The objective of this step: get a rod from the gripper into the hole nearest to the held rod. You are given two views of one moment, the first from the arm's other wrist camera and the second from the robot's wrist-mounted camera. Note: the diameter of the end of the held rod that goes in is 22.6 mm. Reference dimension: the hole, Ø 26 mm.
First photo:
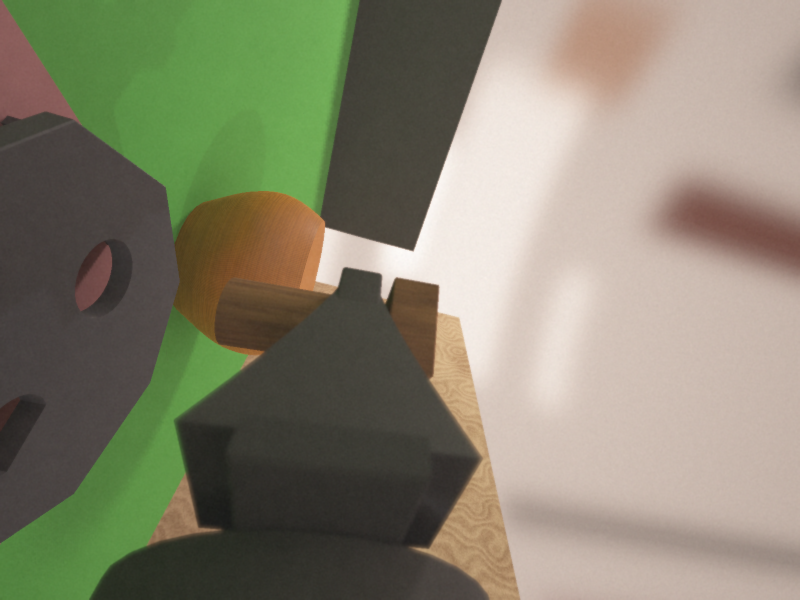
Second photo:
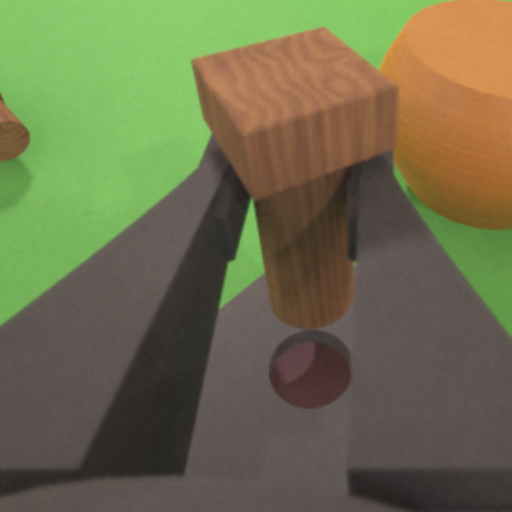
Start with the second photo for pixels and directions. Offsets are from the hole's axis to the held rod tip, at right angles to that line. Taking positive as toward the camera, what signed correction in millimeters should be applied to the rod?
-2.1 mm

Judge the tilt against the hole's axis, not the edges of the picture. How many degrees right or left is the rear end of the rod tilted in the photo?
4° left.
